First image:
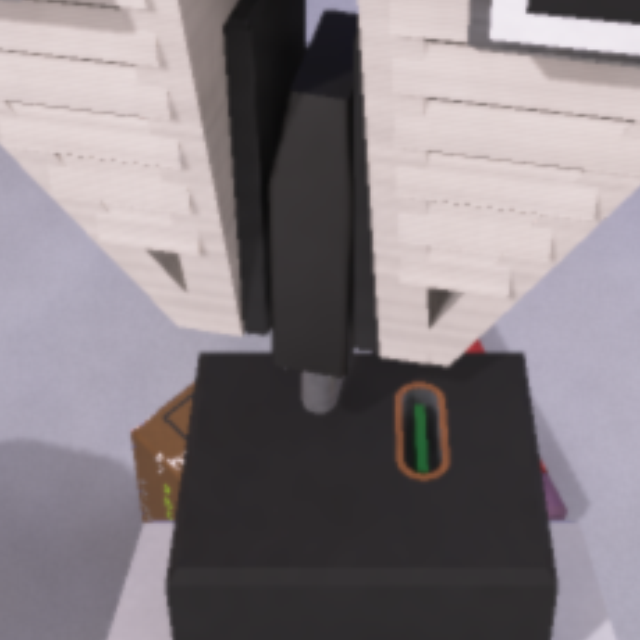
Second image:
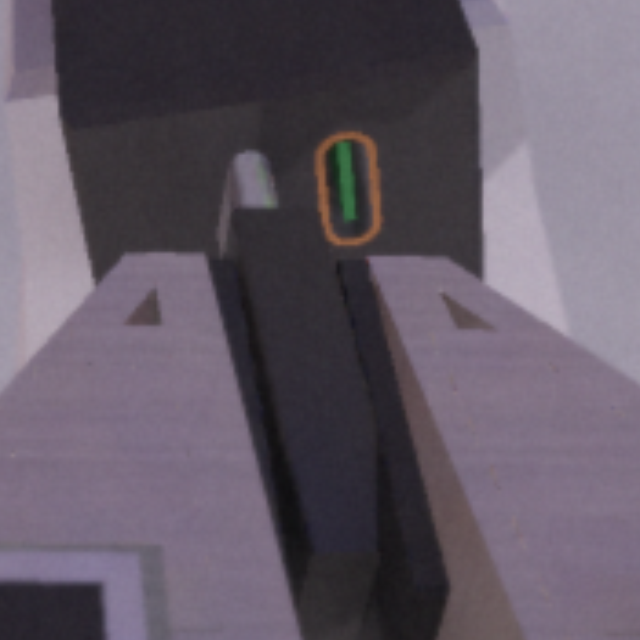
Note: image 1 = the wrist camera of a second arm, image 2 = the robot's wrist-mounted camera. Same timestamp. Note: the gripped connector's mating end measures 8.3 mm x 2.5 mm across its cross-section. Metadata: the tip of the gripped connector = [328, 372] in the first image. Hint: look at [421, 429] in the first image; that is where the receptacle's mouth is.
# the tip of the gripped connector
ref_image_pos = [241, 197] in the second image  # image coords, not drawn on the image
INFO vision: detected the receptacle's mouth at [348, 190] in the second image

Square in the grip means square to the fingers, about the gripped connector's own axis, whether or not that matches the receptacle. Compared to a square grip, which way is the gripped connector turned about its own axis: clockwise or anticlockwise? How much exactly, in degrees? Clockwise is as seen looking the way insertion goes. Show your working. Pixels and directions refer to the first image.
Across its tip, its midline runs from [312, 369] to [344, 375]
Square in the fingers, that would run from [312, 369] to [344, 375]
So it's rolled about 0°
Final answer: 0°
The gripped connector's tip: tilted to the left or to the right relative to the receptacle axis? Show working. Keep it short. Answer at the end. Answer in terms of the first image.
Tip at [328, 372]
20 mm back along its center line: [333, 171]
If it were straight, that would be at [324, 154]
The difference has a component of 9.9 px to the right
At about 15.15 px/mm, that's 9.9 / 15.15 = 0.7 mm
Its back end leans asin(0.7 / 20) = 2° that way, so its tip points to the left
Final answer: Left
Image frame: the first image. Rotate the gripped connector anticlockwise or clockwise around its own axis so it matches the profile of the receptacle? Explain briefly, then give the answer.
Across its tip, its midline runs from [312, 369] to [344, 375]
Matched to the receptacle, that would run from [311, 371] to [345, 372]
So it's rolled about 12° clockwise
Final answer: Anticlockwise
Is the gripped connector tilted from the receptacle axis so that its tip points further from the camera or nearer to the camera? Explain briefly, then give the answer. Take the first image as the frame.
Tip at [328, 372]
20 mm back along its center line: [333, 171]
If it were straight, that would be at [324, 154]
The difference has a component of 15.9 px nearer to the camera
At about 8.81 px/mm, that's 15.9 / 8.81 = 1.8 mm
Its back end leans asin(1.8 / 20) = 5° that way, so its tip points further from the camera
Final answer: Further
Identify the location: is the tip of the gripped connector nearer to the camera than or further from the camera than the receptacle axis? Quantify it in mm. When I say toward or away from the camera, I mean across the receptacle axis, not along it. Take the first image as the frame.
3.0 mm further
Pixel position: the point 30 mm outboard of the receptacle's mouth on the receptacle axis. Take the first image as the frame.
[434, 88]
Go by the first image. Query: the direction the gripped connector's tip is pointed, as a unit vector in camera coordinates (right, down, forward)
[-0.03, 0.77, 0.64]
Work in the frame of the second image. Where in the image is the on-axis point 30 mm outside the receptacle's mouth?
[443, 558]
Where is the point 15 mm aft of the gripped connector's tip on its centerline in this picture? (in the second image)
[283, 381]
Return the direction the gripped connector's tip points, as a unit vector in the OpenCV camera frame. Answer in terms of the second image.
[-0.04, -0.68, 0.73]
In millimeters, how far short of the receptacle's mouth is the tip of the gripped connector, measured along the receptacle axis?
2.8 mm
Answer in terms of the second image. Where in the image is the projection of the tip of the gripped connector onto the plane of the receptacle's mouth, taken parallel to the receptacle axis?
[236, 169]
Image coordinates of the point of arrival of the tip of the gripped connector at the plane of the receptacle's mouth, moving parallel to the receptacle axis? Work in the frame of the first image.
[329, 398]
